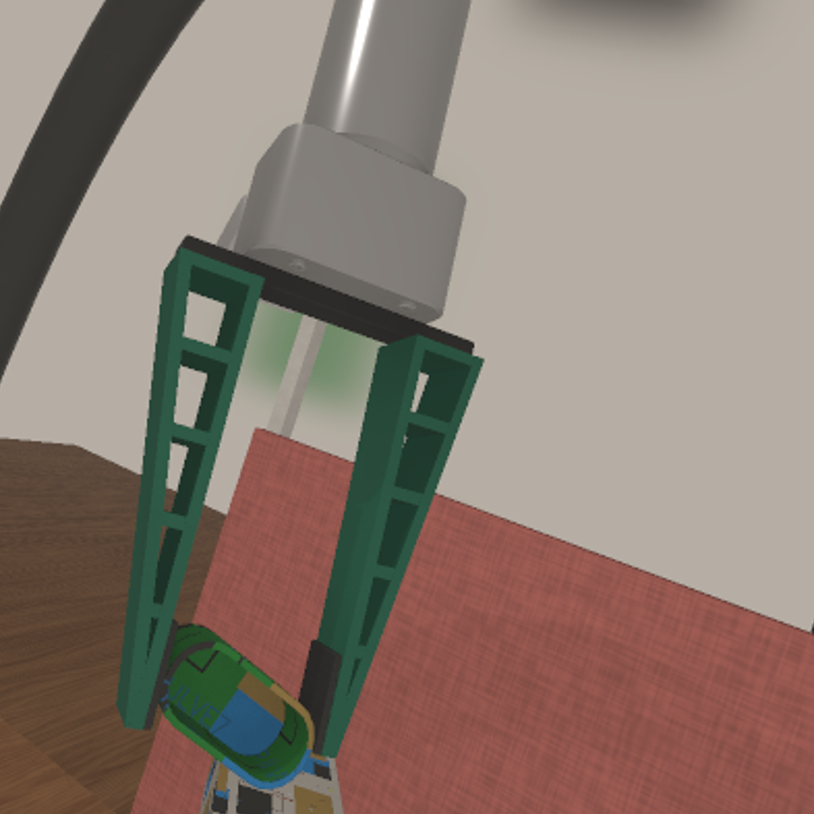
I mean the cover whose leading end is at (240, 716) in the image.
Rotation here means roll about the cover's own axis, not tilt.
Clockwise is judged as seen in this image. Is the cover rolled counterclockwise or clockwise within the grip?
Clockwise
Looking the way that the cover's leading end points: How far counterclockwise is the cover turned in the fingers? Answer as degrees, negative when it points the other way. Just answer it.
24.9
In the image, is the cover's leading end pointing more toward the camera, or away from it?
Toward
